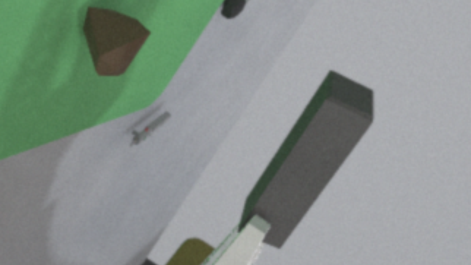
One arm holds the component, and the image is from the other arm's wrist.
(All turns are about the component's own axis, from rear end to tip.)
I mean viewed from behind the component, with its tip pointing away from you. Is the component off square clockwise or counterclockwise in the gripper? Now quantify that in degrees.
16° clockwise
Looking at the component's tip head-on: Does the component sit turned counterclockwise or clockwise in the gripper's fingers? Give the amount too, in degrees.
16° counterclockwise
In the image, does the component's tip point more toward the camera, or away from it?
toward
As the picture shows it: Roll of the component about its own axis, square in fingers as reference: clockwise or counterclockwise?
counterclockwise
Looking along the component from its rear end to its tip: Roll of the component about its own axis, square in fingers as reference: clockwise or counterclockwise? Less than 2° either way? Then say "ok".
clockwise
